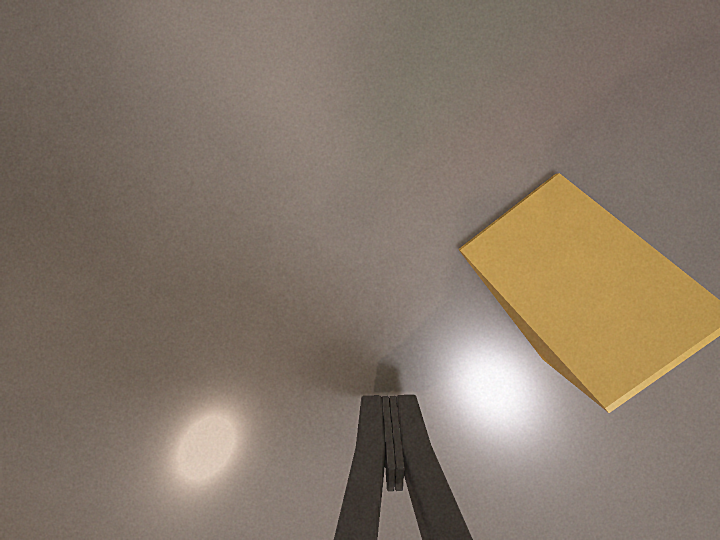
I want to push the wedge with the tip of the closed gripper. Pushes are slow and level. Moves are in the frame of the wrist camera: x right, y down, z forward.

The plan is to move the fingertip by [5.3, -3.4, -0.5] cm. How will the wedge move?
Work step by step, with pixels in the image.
The push goes from [388, 406] to [540, 314].
In the image, it goes mostly right.
The center of mass is at [581, 294]. Projected to the push's height, it's at [575, 292].
The push's line passes through the center of mass.
Pushing right, through the center of mass, slides it with almost no turn.
Answer: It slides along with almost no turn.
